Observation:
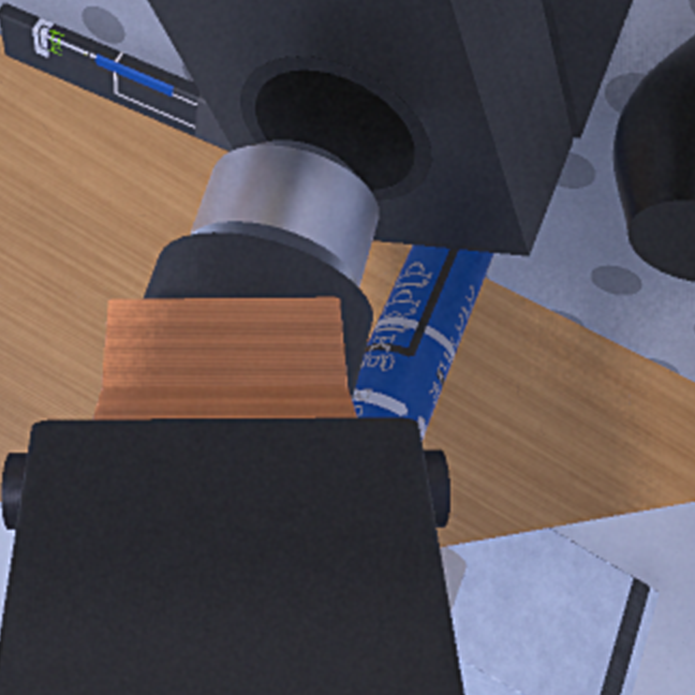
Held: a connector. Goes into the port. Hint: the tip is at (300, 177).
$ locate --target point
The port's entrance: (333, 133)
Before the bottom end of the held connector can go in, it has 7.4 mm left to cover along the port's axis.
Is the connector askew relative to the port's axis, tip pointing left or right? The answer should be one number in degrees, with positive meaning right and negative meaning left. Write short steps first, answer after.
Tip at (300, 177)
10 mm back along its center line: (274, 259)
If it were straight, that would be at (261, 253)
The difference has a component of 14.6 px right
At about 10.09 px/mm, that's 14.6 / 10.09 = 1.4 mm
Its rear end leans asin(1.4 / 10) = 8° that way, so its tip points left
Answer: -8
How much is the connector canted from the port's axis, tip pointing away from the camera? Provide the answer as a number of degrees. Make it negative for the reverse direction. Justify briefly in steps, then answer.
If it were straight, the connector would be seen about 57° from end-on
It's seen about 57° from end-on
Its rear end leans 57 - 57 = 0°
Answer: 0
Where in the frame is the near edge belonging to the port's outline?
(359, 83)
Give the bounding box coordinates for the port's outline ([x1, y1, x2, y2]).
[255, 70, 414, 190]
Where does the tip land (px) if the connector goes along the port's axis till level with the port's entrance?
(327, 124)
